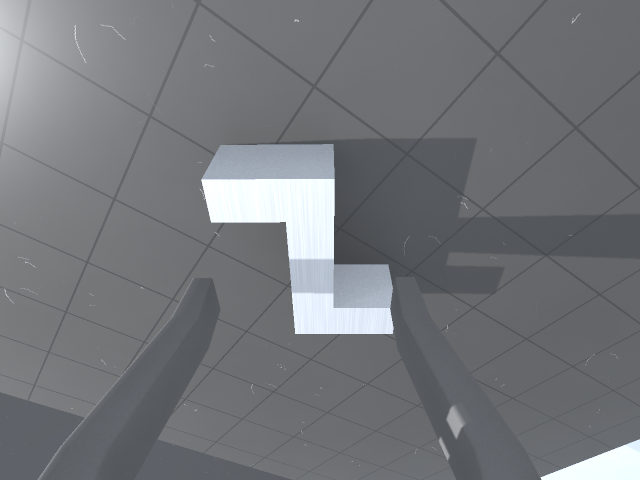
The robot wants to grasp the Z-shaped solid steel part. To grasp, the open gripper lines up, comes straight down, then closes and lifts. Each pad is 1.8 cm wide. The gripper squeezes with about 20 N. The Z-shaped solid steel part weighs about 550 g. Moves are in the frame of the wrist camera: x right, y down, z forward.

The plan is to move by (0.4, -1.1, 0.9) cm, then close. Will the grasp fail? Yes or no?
No

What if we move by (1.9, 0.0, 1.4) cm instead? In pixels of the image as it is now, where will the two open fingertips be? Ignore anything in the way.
(269, 290) and (430, 289)

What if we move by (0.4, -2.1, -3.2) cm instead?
(202, 239) and (426, 238)
